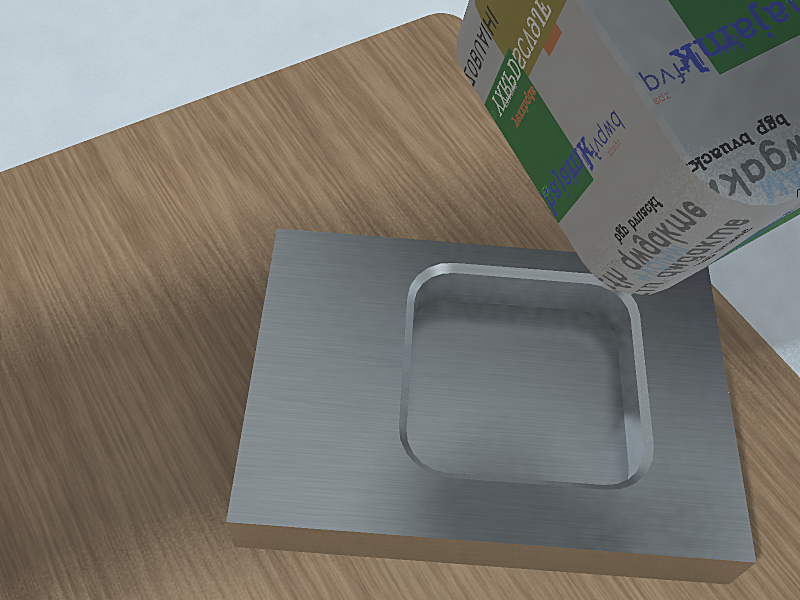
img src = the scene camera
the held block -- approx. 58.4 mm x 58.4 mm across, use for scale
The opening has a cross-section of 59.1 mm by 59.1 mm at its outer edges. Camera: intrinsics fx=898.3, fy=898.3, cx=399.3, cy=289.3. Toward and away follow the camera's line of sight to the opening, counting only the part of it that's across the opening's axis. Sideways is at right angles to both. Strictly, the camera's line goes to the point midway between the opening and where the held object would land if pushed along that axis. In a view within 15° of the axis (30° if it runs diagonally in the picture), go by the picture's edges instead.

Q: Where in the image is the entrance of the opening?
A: (525, 367)

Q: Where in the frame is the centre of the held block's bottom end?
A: (661, 97)

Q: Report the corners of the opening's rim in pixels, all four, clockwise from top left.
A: (416, 265), (629, 282), (649, 485), (404, 466)

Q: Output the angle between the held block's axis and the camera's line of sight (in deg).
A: 36.0°

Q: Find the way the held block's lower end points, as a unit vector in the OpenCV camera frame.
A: [-0.12, 0.28, 0.95]

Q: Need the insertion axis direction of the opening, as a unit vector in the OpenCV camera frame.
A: [-0.05, 0.56, 0.83]

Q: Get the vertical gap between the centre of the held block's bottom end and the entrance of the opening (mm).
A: 93 mm

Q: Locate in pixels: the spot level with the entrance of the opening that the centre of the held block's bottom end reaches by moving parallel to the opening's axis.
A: (555, 361)

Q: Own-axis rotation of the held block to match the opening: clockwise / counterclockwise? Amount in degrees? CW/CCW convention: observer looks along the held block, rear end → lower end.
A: Clockwise, 34.5°

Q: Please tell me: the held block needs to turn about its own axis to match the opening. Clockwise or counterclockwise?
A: Clockwise

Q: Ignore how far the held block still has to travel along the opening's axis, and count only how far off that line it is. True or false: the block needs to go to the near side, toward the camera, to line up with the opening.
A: True

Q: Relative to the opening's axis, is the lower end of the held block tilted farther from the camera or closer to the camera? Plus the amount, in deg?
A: Farther, 14.8°

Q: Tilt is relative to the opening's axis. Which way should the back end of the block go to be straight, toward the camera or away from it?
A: Away from the camera, by 14.8°.

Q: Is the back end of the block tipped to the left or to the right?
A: right

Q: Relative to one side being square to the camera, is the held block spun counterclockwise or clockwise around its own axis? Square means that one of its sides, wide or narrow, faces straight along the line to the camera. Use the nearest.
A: Clockwise
